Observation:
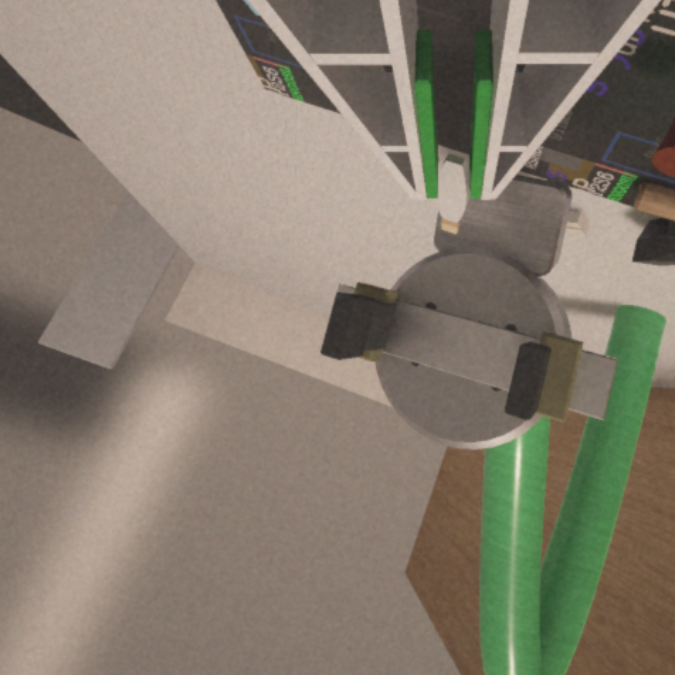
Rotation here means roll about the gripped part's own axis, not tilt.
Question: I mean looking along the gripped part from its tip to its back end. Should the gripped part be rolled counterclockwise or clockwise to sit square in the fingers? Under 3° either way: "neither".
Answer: clockwise
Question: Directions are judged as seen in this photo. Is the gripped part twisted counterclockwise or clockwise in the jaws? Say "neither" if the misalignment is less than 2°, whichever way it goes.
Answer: clockwise
